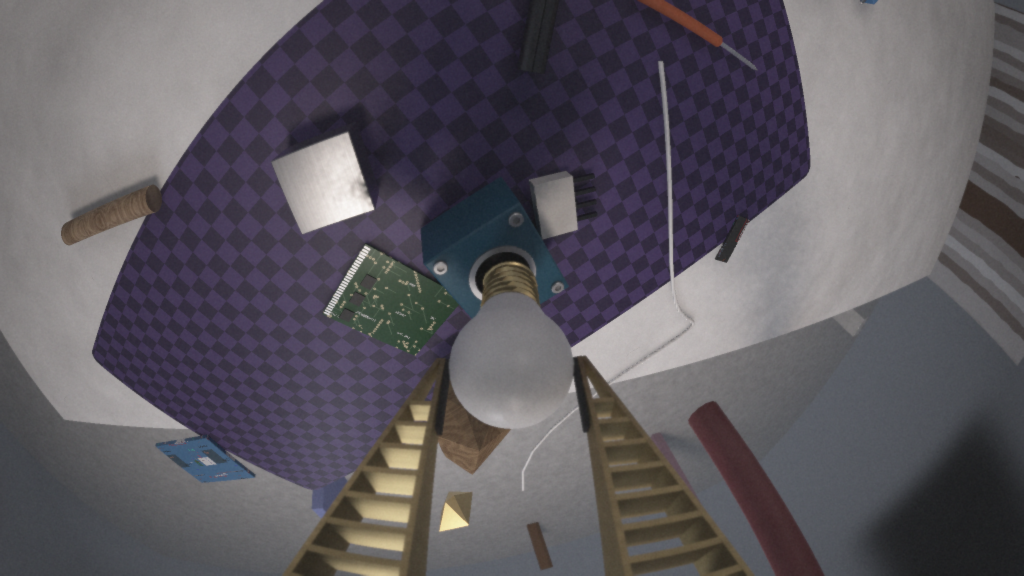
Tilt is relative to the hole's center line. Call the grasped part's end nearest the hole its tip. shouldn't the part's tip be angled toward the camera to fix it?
yes

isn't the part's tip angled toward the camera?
no

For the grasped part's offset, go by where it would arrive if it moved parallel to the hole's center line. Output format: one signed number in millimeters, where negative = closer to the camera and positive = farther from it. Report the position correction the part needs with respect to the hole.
-3.1

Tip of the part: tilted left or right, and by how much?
Right by 12°

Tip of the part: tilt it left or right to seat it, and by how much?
Left by 12°

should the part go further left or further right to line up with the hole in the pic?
further left

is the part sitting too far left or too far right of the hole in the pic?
too far right
